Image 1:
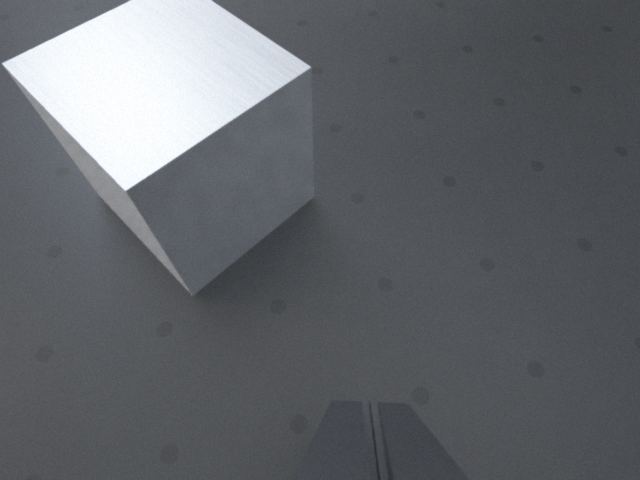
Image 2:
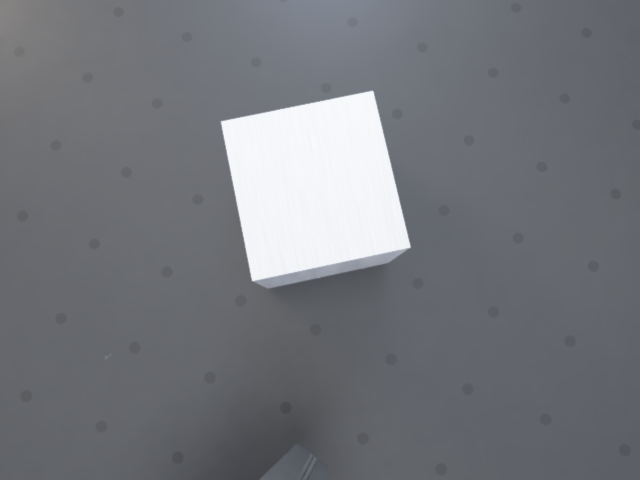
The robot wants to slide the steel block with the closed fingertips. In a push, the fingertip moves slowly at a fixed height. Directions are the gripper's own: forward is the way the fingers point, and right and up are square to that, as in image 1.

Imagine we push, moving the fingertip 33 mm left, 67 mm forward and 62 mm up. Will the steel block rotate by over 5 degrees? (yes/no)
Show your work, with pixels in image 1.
The push goes from [368, 411] to [262, 108].
In image 1, it goes mostly up.
The center of mass is at [185, 141]. Projected to the push's height, it's at [176, 117].
The push's line passes right of the center of mass.
Pushing up, right of the center of mass, turns it counterclockwise.
Answer: yes
